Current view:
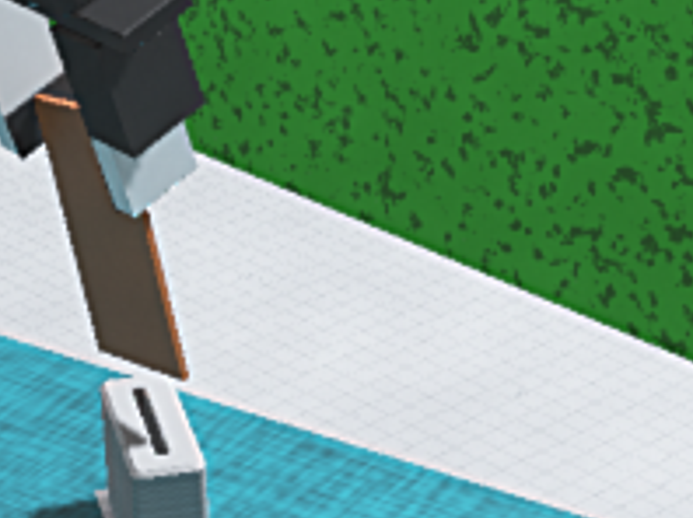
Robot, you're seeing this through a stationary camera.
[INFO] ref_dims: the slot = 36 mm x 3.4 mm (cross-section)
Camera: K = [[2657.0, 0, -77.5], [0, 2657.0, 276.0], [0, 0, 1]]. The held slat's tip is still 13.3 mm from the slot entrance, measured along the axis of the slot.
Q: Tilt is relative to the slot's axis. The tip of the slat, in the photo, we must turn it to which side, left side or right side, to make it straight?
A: left
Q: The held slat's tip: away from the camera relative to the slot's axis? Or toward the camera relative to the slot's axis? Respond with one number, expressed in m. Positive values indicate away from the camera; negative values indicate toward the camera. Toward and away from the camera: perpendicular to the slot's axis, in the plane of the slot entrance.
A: 0.005
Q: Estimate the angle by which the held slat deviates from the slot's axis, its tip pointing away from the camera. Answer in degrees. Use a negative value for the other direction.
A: -2
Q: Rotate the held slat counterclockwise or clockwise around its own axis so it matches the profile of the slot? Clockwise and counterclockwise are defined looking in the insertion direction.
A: clockwise
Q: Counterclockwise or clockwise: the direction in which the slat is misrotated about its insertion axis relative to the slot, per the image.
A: counterclockwise
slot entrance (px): (149, 419)
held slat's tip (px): (143, 364)
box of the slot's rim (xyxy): [130, 386, 169, 454]
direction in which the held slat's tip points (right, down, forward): [0.25, 0.88, 0.39]
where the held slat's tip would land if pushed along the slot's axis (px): (146, 409)
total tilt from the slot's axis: 9 degrees
